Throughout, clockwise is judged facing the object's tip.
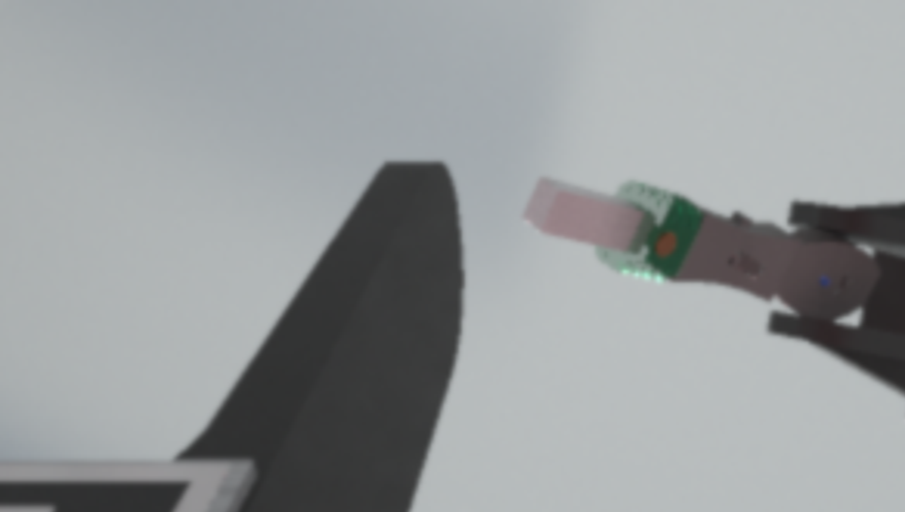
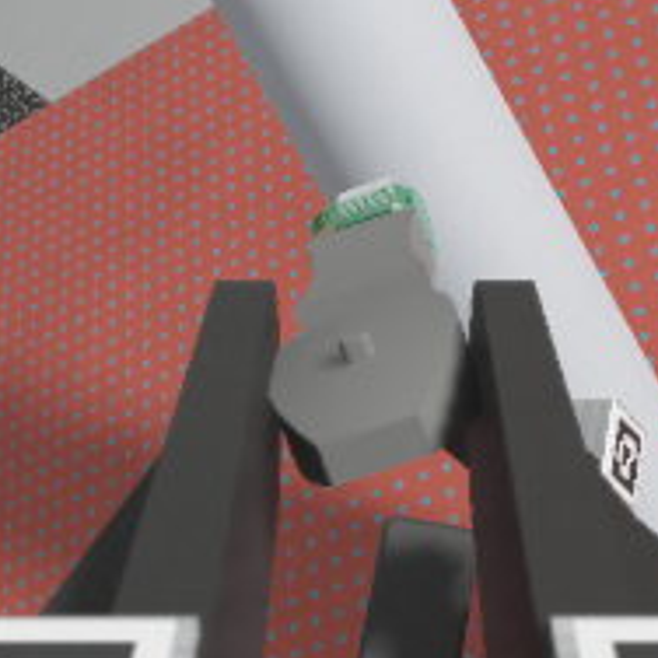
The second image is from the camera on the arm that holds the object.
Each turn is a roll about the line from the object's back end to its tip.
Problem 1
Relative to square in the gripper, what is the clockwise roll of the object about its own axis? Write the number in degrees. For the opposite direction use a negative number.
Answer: +19
